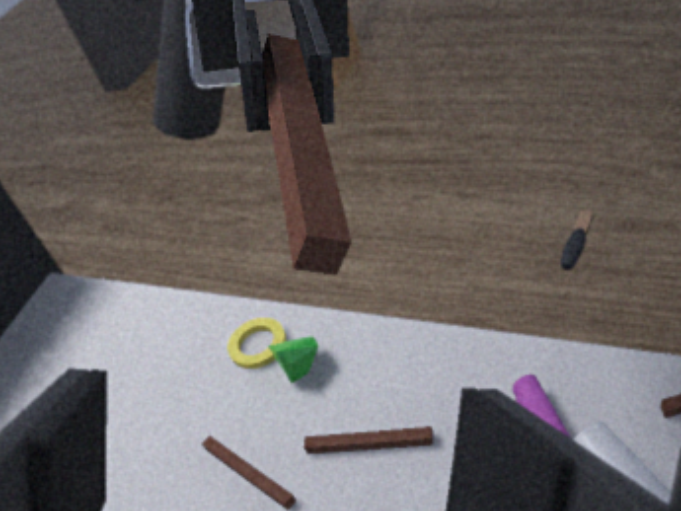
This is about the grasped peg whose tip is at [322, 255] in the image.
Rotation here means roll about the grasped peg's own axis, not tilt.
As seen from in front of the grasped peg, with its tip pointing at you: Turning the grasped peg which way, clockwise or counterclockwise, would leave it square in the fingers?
Counterclockwise
